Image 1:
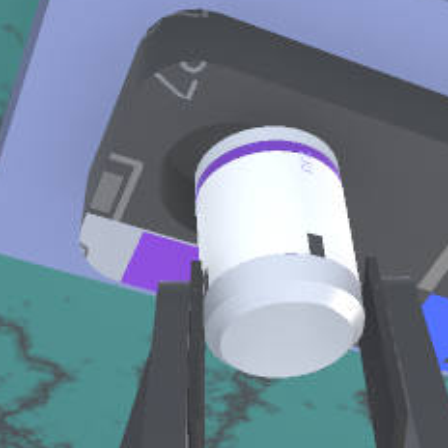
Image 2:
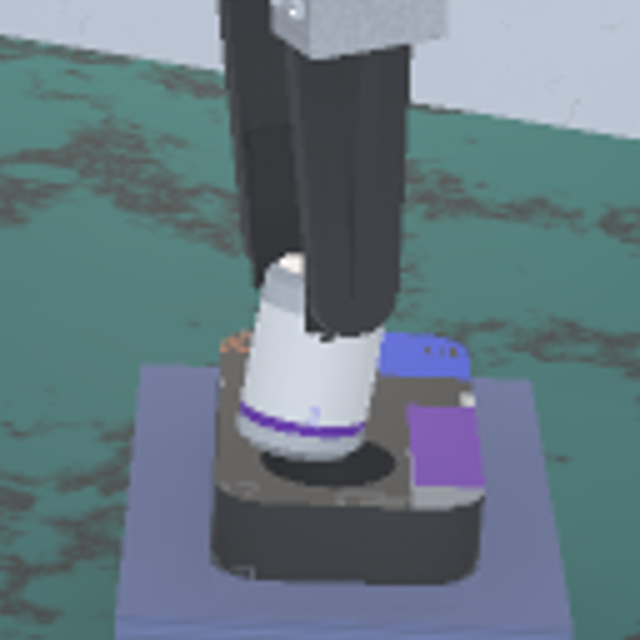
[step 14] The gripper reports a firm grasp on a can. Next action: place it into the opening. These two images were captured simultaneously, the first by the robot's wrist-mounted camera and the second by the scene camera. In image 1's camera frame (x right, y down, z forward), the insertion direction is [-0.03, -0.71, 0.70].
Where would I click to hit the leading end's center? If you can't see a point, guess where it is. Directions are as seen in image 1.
(265, 169)
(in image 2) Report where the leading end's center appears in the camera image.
(296, 444)
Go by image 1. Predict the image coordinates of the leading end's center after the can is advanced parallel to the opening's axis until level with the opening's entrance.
(265, 163)
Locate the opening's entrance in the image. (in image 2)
(328, 460)
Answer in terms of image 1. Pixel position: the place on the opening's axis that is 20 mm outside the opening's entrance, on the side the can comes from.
(234, 270)
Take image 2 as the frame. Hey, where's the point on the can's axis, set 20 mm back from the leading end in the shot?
(317, 337)
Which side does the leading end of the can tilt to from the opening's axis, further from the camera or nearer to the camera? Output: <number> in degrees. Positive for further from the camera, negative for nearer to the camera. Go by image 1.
-8
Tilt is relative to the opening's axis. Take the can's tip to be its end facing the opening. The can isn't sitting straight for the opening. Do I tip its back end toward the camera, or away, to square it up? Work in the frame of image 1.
Toward
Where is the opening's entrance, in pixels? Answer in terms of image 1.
(232, 184)
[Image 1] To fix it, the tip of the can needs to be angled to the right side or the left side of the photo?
It needs to be angled to the right side.
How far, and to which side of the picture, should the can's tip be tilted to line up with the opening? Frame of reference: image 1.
3° to the right
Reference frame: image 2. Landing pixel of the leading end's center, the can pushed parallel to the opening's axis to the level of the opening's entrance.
(296, 452)
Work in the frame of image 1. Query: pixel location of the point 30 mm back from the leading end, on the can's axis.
(284, 325)
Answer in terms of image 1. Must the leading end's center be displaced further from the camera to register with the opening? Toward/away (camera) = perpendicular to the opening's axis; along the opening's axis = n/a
Yes
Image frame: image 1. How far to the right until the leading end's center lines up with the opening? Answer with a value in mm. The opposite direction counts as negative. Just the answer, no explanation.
-5.3
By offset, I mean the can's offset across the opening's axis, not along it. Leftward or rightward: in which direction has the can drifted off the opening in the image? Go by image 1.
Rightward
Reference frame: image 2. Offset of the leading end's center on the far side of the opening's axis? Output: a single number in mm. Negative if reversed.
3.0
